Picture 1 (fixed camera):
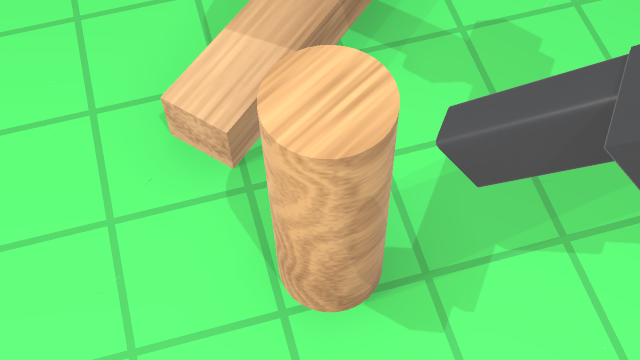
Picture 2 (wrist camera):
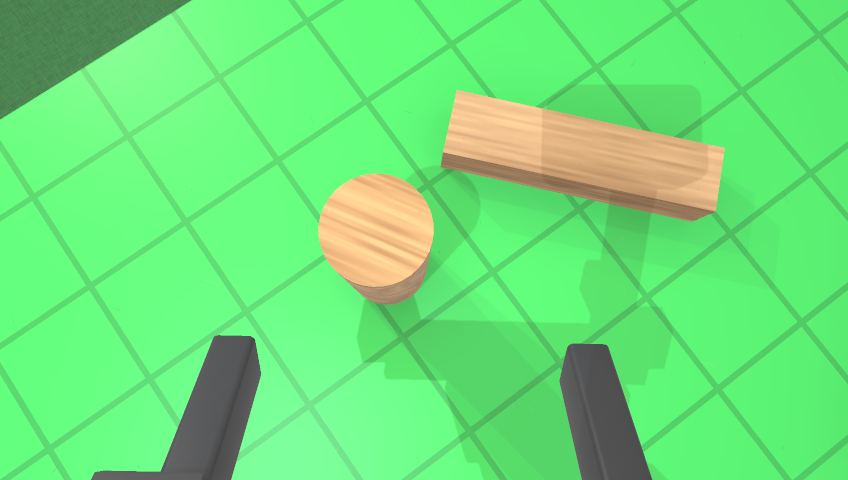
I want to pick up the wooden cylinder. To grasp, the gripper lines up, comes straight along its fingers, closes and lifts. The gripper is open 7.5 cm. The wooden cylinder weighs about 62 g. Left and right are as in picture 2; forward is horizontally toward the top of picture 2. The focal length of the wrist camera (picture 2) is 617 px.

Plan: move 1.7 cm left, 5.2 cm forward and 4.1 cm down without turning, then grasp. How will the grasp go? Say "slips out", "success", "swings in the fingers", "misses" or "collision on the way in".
success
